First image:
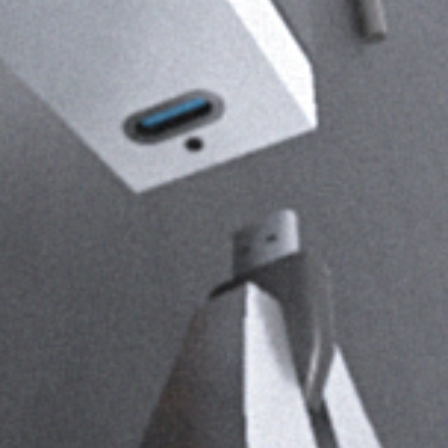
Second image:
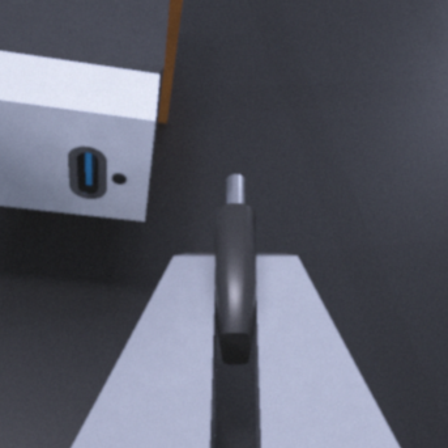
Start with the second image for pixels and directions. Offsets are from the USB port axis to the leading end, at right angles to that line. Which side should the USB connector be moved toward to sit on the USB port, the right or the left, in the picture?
left
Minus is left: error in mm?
20 mm
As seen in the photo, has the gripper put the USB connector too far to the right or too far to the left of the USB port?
It has put it too far to the right.
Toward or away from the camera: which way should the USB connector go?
Toward the camera
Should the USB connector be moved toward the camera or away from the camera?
toward the camera
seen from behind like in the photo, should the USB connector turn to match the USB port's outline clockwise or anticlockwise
clockwise
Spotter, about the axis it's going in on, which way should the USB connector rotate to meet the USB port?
Clockwise
